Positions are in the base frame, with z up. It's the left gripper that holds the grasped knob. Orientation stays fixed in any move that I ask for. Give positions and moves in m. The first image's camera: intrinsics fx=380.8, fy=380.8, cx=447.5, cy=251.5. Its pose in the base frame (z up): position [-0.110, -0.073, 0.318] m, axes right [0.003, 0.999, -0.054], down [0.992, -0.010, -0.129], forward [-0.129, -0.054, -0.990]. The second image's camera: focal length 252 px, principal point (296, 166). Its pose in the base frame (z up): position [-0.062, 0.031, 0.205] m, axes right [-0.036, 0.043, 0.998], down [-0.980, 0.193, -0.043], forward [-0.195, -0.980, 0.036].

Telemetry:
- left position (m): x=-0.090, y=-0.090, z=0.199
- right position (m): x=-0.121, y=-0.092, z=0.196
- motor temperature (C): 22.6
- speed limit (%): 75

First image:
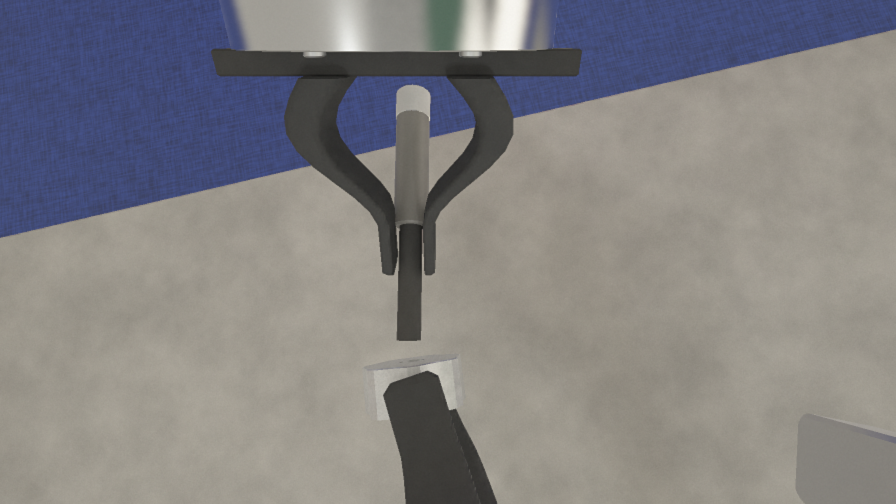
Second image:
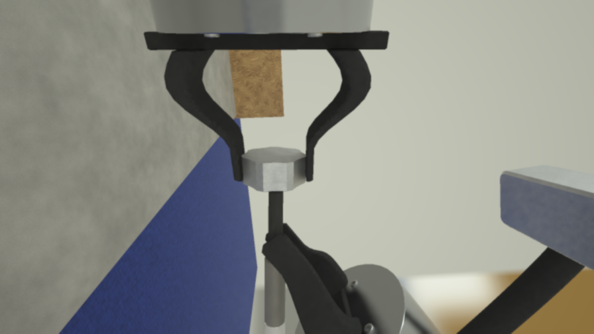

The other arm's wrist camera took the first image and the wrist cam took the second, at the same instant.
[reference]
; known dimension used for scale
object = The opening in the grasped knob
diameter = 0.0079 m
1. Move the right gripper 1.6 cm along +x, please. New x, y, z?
x=-0.105, y=-0.092, z=0.196
